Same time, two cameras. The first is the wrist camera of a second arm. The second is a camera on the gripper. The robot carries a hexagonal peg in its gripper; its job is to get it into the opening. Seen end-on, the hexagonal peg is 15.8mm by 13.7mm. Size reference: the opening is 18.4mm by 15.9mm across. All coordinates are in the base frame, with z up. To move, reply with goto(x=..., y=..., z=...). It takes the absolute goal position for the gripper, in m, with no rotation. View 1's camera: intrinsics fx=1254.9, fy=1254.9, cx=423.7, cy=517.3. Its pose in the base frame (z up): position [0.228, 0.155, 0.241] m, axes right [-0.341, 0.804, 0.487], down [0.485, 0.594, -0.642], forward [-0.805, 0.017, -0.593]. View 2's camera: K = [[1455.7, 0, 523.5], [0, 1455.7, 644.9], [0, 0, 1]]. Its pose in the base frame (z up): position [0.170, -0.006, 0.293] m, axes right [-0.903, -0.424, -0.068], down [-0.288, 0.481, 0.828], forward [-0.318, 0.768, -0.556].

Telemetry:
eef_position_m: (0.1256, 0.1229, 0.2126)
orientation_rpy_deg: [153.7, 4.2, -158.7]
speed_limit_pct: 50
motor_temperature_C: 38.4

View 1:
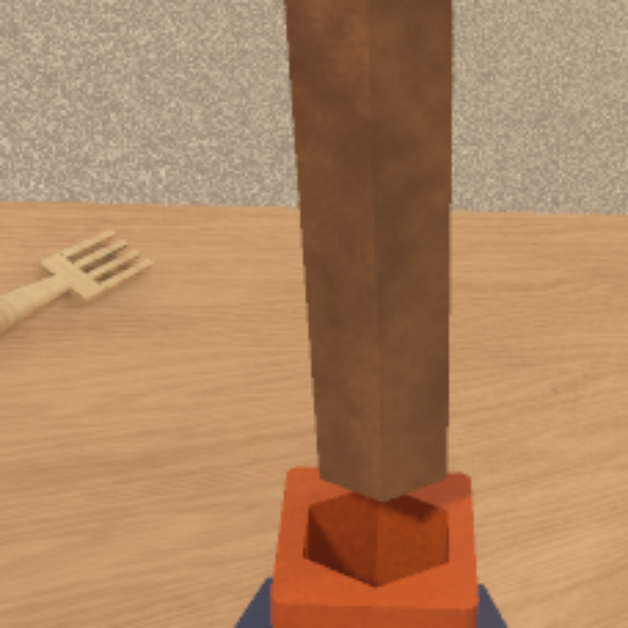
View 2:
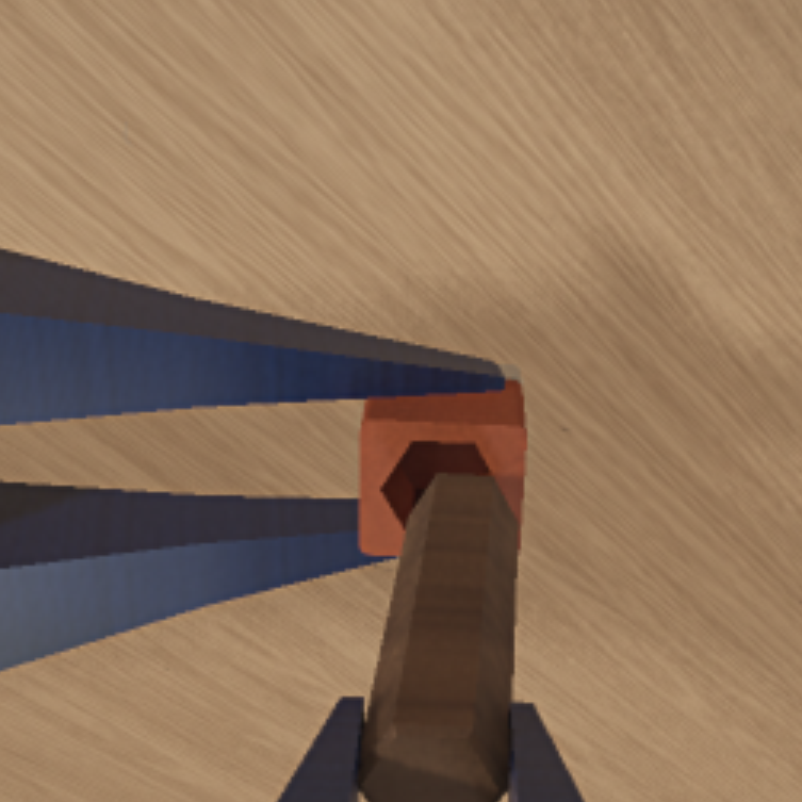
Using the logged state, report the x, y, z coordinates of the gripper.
(0.1256, 0.1229, 0.2126)

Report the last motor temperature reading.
38.4 C
